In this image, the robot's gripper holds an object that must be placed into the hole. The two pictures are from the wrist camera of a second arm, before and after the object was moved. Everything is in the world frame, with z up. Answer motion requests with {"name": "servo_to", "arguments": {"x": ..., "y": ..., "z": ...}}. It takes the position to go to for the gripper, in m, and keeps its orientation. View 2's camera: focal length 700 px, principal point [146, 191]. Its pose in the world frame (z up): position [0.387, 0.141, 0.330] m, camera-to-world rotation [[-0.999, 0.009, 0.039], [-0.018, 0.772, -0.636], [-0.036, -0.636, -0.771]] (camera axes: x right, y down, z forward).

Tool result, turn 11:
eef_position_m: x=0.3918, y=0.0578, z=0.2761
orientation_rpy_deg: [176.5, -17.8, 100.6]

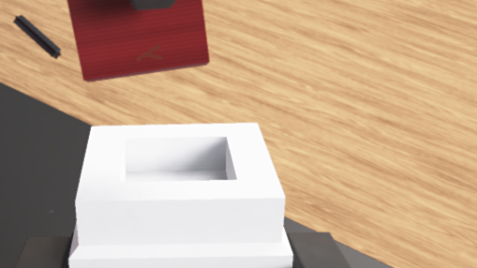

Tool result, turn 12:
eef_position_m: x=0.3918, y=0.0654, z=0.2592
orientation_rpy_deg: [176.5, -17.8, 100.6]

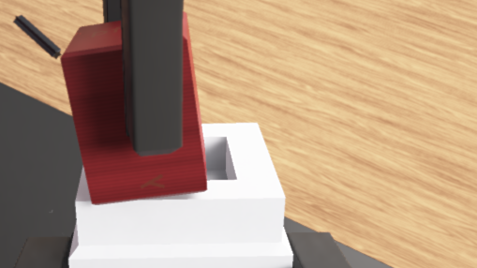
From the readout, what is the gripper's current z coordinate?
0.2592 m
